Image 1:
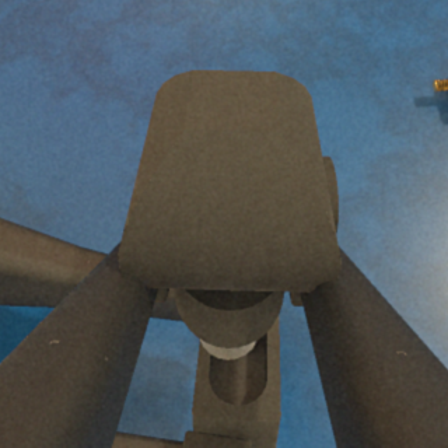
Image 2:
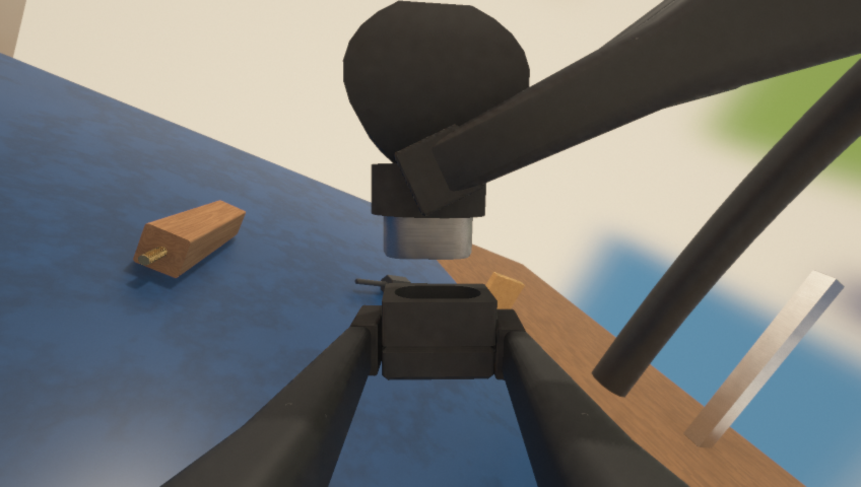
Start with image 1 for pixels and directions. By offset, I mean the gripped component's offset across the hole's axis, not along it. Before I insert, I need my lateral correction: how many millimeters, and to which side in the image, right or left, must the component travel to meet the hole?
3.0 mm, right

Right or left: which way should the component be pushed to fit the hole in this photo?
It should be pushed to the right.

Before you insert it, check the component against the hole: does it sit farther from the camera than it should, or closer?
Farther

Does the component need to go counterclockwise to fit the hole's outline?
No

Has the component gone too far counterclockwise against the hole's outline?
Yes

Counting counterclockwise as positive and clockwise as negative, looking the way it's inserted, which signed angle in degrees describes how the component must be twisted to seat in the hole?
-2.1°
